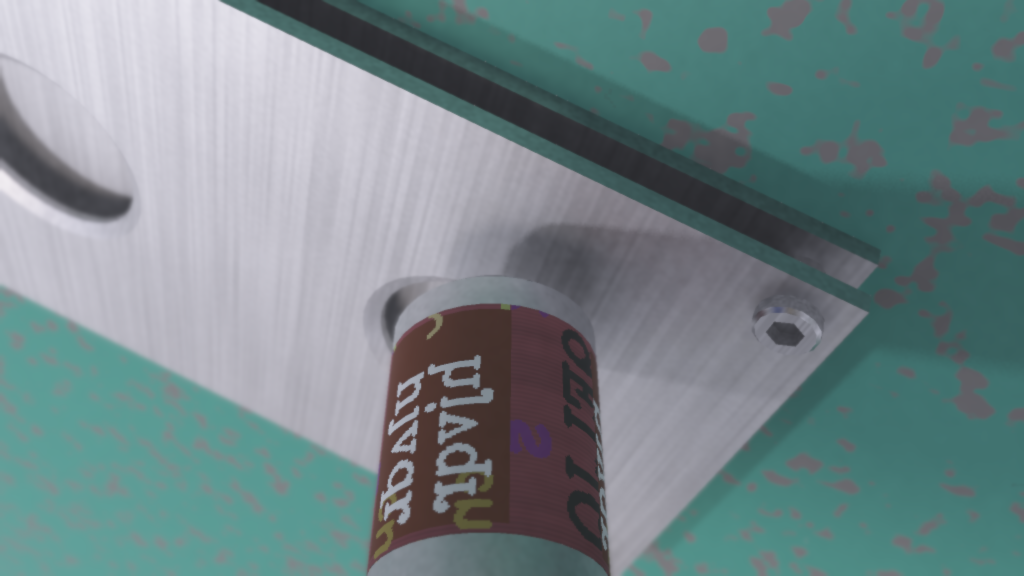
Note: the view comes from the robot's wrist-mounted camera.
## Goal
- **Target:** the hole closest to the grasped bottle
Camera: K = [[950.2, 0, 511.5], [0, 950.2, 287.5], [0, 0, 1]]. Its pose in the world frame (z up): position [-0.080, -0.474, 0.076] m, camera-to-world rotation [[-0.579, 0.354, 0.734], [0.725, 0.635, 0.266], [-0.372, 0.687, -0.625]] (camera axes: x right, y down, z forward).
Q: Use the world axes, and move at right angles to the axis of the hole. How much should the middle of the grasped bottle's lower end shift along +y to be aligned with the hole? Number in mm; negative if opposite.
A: 5

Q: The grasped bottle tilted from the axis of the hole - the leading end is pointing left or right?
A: Left

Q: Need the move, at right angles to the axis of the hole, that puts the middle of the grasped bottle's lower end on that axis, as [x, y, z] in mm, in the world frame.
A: [16.0, 5.3, 0.0]

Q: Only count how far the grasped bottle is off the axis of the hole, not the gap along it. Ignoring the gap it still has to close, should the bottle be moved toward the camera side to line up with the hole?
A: No

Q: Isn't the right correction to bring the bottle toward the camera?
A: No

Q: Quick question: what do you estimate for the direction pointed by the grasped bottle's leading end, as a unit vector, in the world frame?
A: [0.22, -0.29, -0.93]

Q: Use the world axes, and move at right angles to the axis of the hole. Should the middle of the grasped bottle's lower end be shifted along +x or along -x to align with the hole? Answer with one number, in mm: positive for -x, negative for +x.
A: -16

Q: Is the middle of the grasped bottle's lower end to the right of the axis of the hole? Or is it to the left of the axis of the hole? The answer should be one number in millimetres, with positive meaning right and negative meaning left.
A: 1

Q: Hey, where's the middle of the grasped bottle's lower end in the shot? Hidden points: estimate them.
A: (494, 329)

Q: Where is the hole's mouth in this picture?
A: (471, 364)

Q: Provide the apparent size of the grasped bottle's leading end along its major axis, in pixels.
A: 161

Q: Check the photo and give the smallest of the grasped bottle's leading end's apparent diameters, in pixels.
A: 102

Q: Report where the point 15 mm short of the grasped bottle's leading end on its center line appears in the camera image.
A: (491, 445)

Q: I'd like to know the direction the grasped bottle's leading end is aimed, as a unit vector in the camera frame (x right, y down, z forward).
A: [0.01, -0.75, 0.66]

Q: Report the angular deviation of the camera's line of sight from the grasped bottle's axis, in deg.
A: 51

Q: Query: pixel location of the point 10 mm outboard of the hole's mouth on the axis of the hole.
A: (438, 425)

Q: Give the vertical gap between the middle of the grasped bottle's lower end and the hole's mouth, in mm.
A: 6

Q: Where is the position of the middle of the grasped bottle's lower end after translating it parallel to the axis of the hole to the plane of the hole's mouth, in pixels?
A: (513, 294)
